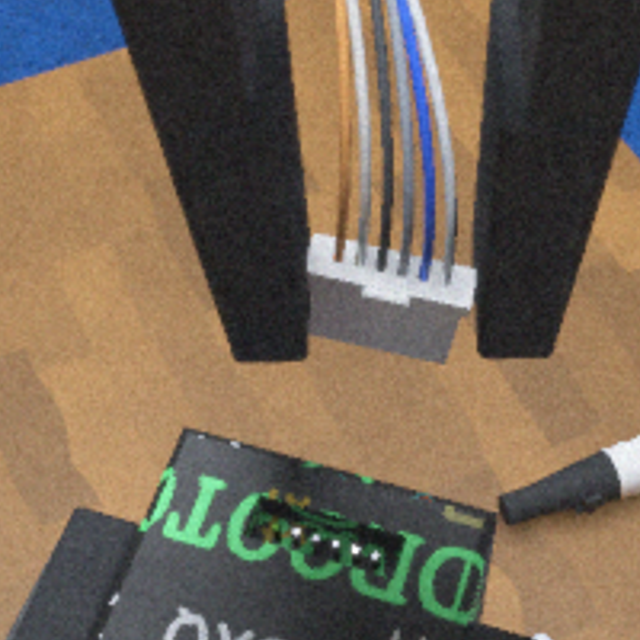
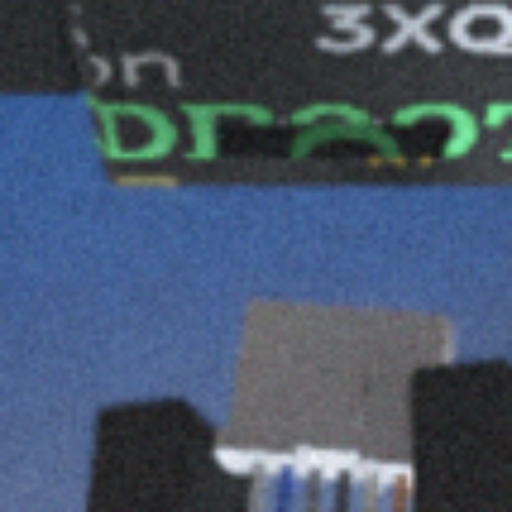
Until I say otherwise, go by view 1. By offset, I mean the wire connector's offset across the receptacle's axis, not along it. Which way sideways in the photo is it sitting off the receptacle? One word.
right
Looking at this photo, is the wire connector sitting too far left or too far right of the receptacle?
It's sitting too far right.
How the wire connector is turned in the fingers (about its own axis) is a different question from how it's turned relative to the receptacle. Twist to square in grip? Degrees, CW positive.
-11°
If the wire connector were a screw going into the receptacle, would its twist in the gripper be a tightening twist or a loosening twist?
It would be a tightening twist of 11 degrees.
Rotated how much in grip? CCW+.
-11°
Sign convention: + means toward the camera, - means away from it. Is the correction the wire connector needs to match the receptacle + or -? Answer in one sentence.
The correction is +.
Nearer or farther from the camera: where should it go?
nearer
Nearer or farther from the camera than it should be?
farther
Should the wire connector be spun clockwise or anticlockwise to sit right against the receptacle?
clockwise
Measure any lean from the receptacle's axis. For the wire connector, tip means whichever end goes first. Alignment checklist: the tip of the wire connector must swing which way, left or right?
right
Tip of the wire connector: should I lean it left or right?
Right.
